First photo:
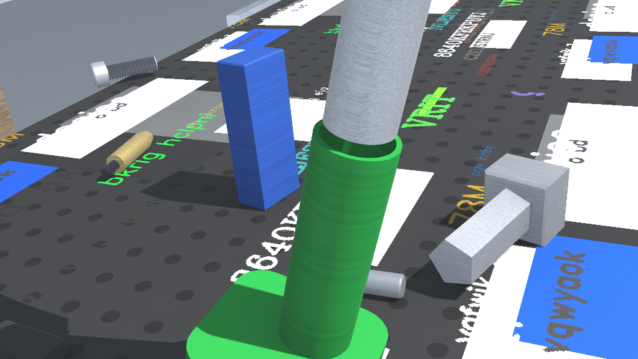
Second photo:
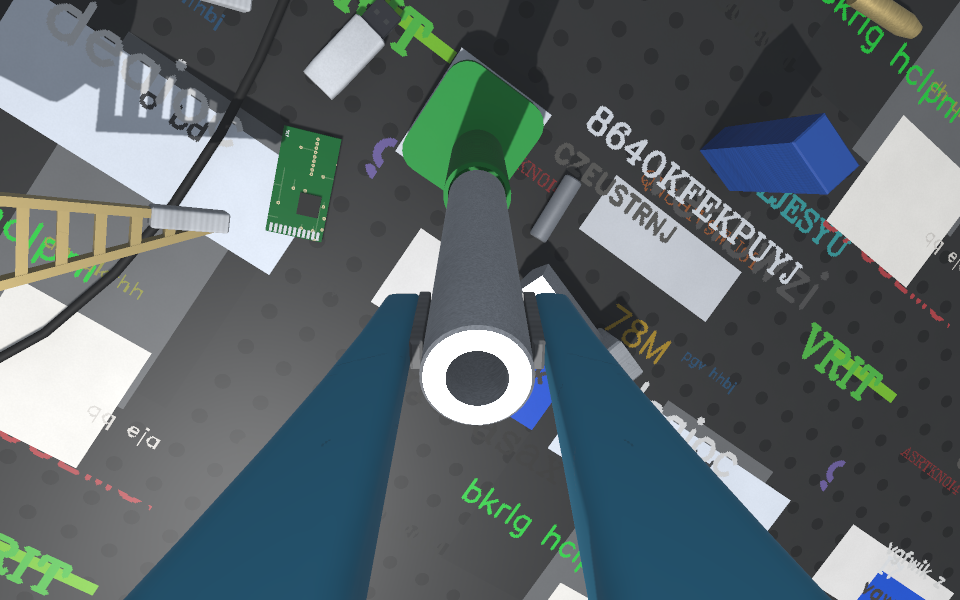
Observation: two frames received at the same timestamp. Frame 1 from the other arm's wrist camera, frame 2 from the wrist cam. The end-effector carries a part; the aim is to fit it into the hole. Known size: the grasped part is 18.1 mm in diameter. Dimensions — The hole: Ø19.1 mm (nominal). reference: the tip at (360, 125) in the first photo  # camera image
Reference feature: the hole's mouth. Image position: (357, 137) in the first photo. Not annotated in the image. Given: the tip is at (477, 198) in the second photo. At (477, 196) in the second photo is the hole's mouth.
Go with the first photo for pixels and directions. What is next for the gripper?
It's lined up and straight, so push it straight in.
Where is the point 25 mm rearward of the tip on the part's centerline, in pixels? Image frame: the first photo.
(382, 24)
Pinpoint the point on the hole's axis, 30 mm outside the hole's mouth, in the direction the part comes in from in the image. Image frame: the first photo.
(384, 17)
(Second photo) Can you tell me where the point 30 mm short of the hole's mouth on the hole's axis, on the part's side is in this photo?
(477, 223)
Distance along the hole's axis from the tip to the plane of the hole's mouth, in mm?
3.3 mm
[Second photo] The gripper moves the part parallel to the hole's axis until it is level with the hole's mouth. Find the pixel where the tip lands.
(477, 195)
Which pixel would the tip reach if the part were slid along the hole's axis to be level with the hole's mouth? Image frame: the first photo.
(357, 137)
